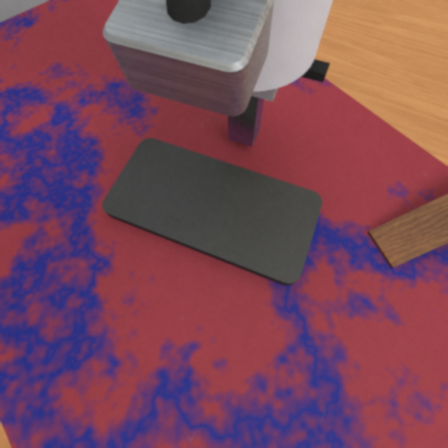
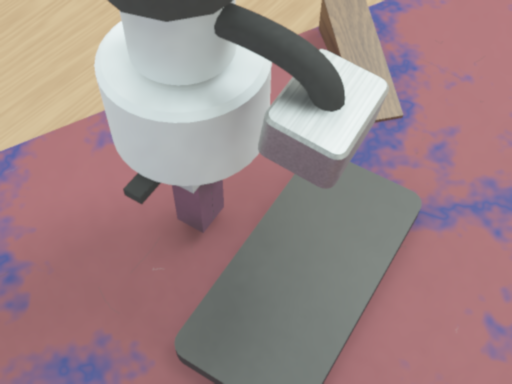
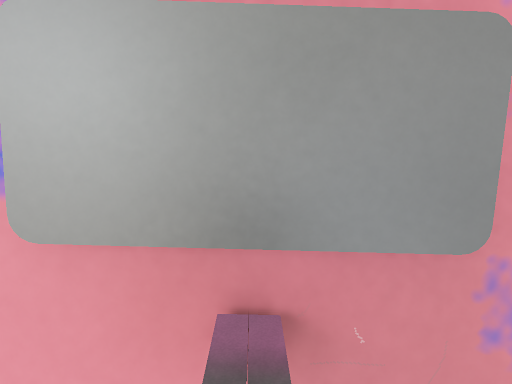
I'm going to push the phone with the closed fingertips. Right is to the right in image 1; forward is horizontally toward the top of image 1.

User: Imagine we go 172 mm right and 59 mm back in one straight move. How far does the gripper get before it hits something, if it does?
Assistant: About 157 mm
